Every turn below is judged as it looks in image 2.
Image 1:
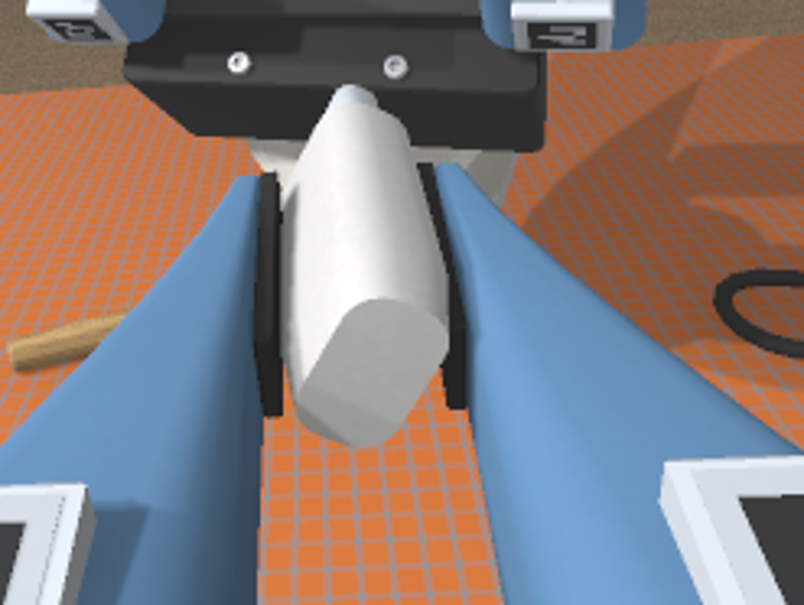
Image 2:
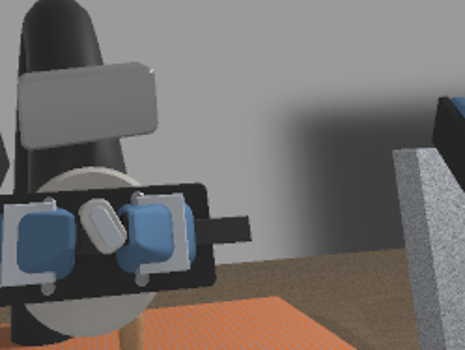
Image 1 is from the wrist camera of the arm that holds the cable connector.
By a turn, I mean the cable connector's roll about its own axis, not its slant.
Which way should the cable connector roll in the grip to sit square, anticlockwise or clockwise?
clockwise
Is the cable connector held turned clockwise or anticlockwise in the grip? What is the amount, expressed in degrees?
anticlockwise, 30 degrees
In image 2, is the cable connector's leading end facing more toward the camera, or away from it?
toward
